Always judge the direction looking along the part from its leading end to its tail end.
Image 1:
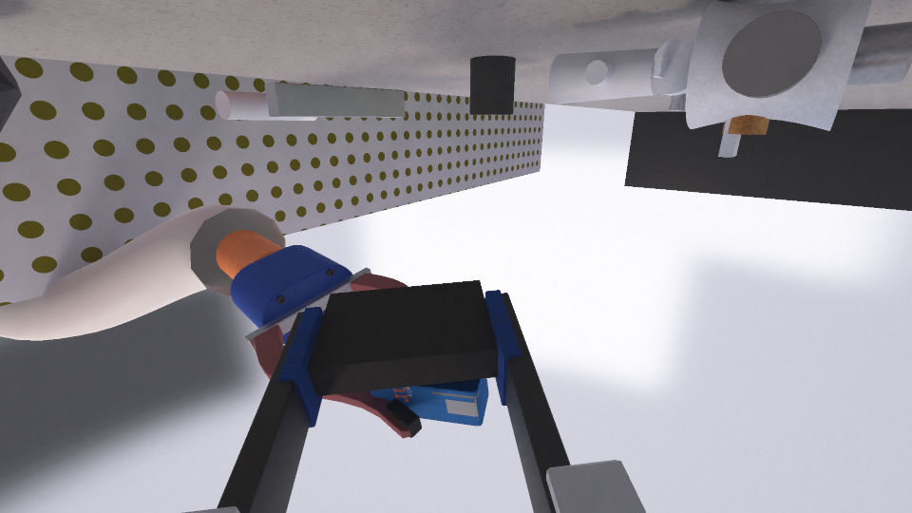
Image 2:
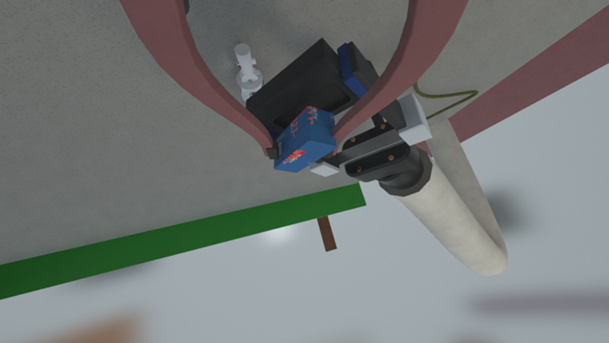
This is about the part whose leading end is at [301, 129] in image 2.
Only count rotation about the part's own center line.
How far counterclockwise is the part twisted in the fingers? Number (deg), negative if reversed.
29
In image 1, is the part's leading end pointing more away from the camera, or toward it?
toward
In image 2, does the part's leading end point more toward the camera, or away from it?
away
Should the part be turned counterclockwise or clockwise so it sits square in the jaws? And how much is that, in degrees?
29° clockwise
